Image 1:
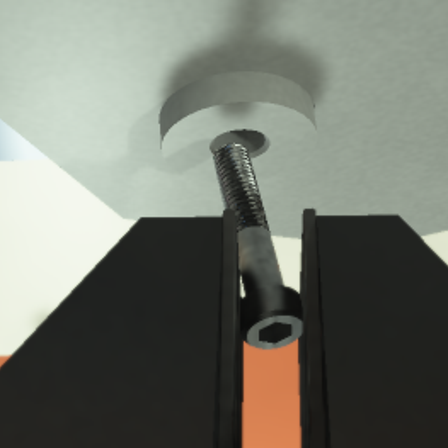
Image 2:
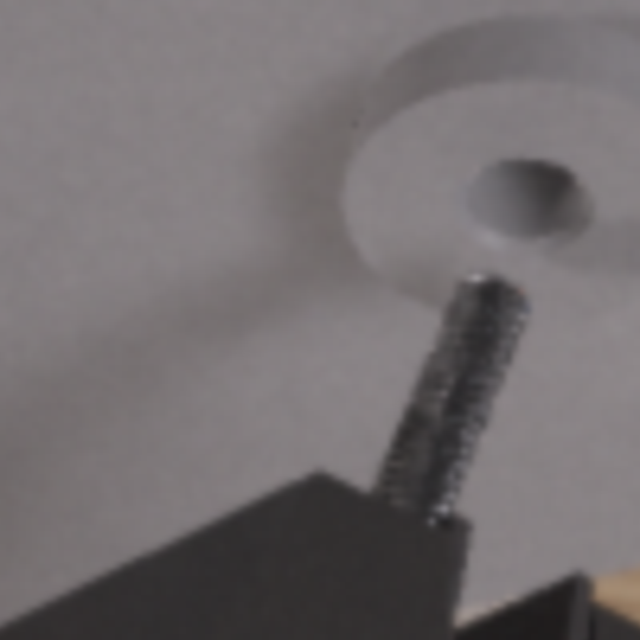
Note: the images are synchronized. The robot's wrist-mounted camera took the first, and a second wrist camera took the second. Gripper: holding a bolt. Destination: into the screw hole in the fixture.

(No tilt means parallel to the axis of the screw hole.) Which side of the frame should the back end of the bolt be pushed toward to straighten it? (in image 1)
Left
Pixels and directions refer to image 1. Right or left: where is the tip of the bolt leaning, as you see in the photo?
left
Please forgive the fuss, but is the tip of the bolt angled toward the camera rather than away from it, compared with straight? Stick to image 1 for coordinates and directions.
No
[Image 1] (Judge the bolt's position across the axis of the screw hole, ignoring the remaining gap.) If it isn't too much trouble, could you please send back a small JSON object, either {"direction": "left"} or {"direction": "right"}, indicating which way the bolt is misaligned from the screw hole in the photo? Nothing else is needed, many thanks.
{"direction": "left"}
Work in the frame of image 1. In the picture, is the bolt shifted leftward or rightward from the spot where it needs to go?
It's shifted leftward.
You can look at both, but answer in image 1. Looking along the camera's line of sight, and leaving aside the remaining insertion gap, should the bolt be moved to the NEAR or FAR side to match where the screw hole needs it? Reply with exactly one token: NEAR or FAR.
FAR
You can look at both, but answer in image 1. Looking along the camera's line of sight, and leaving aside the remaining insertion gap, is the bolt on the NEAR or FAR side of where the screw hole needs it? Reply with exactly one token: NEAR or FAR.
NEAR
